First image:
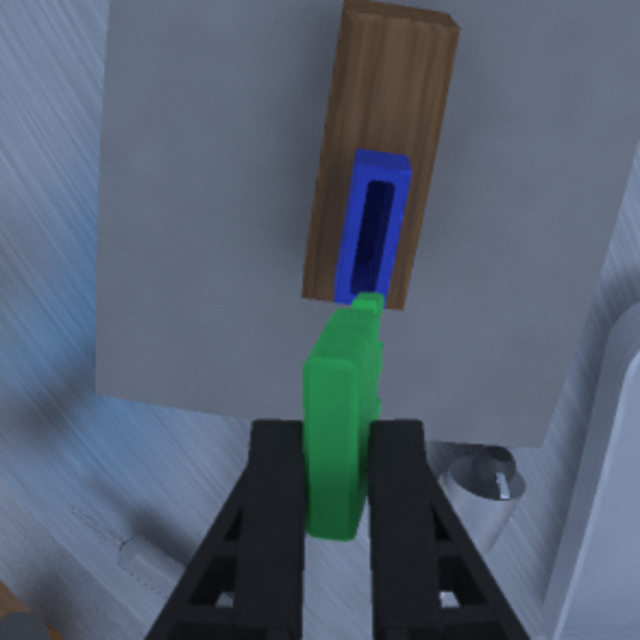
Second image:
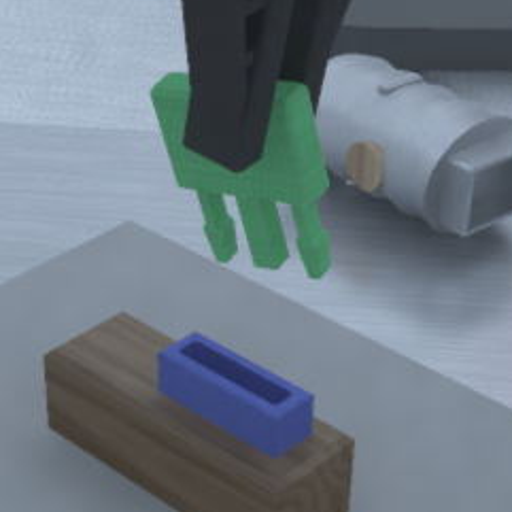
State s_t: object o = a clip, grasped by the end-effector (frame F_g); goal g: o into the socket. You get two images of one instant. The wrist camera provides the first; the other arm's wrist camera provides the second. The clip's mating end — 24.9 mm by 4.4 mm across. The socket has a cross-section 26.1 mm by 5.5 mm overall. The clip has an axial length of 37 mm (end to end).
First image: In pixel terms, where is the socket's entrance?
(371, 240)
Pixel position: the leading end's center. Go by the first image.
(370, 353)
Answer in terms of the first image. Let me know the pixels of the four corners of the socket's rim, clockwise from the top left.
(368, 179), (396, 183), (374, 297), (348, 294)
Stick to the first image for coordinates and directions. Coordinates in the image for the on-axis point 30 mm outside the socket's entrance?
(377, 317)
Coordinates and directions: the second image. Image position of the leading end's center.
(272, 263)
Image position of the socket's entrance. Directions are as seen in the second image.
(234, 372)
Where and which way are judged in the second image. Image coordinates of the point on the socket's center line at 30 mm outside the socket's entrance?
(237, 238)
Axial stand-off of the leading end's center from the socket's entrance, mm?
28.2 mm
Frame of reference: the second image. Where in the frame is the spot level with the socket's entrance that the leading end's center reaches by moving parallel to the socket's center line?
(267, 389)
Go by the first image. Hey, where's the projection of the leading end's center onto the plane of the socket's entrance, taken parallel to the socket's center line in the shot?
(365, 277)
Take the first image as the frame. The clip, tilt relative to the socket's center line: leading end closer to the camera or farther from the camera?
Farther
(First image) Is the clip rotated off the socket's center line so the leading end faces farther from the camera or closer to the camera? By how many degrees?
11° farther
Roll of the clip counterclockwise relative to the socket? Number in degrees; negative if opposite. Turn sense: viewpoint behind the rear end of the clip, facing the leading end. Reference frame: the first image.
9
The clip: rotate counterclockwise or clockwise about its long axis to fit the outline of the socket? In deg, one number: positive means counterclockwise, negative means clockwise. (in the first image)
-9
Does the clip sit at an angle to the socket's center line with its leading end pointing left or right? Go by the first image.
Right
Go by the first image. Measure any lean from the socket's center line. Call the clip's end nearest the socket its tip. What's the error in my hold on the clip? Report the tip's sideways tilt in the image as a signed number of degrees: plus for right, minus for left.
10°
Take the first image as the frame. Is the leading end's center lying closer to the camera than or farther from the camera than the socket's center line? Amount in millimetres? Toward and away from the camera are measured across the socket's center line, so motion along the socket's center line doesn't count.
8.3 mm farther
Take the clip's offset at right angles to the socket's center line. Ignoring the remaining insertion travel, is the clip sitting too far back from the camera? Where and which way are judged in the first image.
Yes.
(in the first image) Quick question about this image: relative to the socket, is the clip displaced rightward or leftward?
It's displaced leftward.
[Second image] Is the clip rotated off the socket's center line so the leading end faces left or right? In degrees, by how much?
14° right
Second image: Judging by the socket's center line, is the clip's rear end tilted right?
No
